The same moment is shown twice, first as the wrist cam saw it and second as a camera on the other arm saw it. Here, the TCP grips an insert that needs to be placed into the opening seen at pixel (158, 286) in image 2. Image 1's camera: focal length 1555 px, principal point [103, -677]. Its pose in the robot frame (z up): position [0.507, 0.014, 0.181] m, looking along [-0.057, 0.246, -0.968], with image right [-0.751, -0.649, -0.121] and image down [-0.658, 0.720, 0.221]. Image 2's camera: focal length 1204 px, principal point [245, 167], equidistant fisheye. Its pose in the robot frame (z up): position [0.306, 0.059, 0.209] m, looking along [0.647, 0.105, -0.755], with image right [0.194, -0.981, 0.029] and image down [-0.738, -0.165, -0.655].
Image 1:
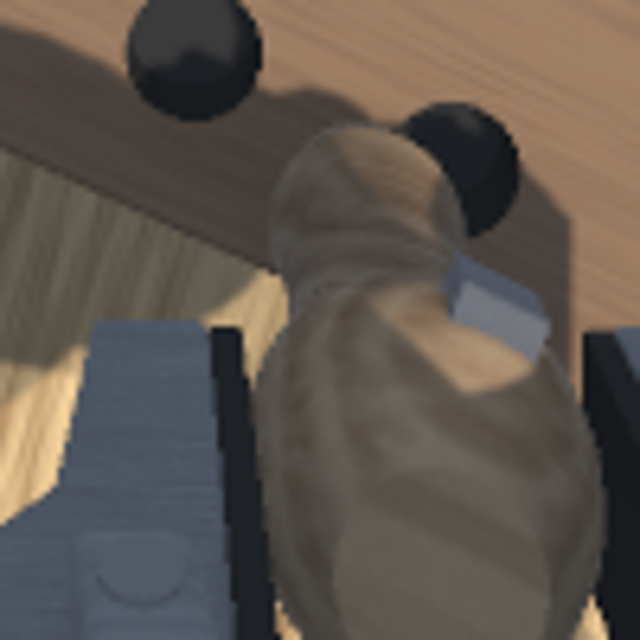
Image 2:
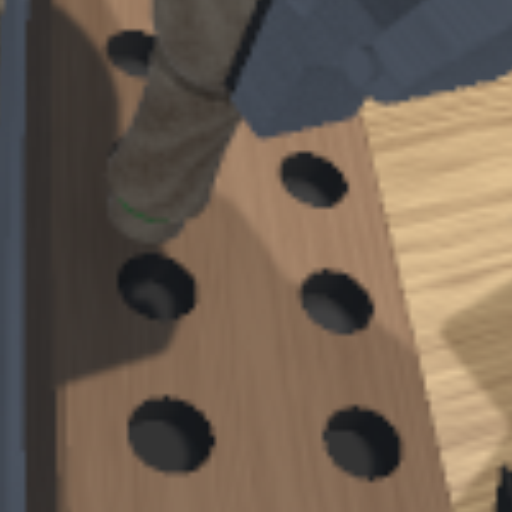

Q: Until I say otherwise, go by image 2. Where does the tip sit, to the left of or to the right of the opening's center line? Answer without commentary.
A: left

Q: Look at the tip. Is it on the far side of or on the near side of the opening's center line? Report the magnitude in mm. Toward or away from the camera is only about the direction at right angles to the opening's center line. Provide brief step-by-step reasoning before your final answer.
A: Image 2: tip at [144, 215], opening at [158, 286]
Image 1: tip at [357, 192], opening at [451, 171]
Let g be the gap along the axis, d the offset away from image 2's camera, and s the offset to the right in image 2
s ≈ -6.4 mm
In image 2 it looks 10.1 mm out along the axis: 0.62 g + 0.78 d + 0.02 s = 10.1
In image 1 it looks -1.2 mm out along the axis: 0.49 g - 0.8 d - 0.35 s = -1.2
Solving: g = 6.3 mm, d = 8.1 mm
So: 8.1 mm to the far side

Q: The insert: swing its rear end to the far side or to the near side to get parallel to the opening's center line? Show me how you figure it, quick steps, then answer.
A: Tip at [144, 215]
30 mm back along its center line: [202, 80]
If it were straight, that would be at [191, 91]
The difference has a component of 14.9 px to the far side
At about 4.44 px/mm, that's 14.9 / 4.44 = 3.4 mm
Its rear end leans asin(3.4 / 30) = 7° that way, so its tip points to the near side
So: near side

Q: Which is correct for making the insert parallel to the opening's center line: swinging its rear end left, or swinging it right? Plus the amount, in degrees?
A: 2 degrees left

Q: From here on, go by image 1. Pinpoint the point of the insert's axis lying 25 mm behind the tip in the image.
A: [386, 328]

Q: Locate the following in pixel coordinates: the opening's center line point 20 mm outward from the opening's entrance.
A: [500, 291]

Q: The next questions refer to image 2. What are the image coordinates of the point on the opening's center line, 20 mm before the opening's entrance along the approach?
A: [189, 212]

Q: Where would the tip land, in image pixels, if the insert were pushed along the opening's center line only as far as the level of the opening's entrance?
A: [135, 238]

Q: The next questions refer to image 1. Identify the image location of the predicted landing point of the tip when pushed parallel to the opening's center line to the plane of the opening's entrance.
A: [348, 159]

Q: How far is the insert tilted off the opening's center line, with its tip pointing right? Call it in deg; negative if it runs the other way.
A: +1
